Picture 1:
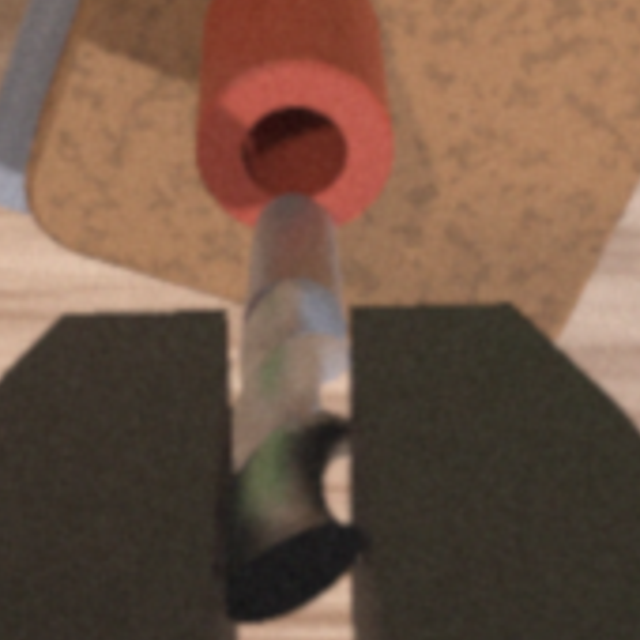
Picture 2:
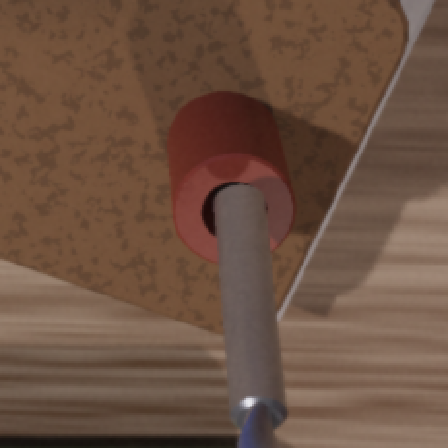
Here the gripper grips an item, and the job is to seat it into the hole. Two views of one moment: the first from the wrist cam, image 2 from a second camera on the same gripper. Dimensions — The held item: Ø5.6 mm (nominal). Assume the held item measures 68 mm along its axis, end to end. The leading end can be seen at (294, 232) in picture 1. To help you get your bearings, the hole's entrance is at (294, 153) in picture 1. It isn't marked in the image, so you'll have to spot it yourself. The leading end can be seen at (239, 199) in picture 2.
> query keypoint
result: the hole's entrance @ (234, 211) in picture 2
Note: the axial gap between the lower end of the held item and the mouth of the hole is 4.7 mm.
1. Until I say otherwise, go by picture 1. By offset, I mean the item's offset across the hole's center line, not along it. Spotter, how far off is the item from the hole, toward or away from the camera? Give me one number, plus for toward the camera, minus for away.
-3.8 mm

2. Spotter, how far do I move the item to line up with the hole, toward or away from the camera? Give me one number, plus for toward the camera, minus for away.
+3.8 mm

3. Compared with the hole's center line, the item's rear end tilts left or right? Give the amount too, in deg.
0°

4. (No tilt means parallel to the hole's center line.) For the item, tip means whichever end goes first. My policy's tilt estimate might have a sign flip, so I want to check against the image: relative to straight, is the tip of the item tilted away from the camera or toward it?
The tip is tilted away from the camera.

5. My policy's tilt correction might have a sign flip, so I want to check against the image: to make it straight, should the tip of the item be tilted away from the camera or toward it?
The tip should be tilted toward the camera.
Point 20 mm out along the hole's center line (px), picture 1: (299, 304)
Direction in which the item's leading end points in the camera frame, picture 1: [-0.03, -0.13, 0.99]
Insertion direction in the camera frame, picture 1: [-0.04, -0.46, 0.88]
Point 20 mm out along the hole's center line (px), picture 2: (247, 294)
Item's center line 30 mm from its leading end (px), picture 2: (259, 416)
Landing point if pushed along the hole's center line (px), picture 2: (236, 181)
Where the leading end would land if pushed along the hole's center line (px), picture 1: (293, 199)

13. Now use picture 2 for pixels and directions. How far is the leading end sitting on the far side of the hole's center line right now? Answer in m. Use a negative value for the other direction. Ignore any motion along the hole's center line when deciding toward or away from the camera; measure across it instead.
-0.0037

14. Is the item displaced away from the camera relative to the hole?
No
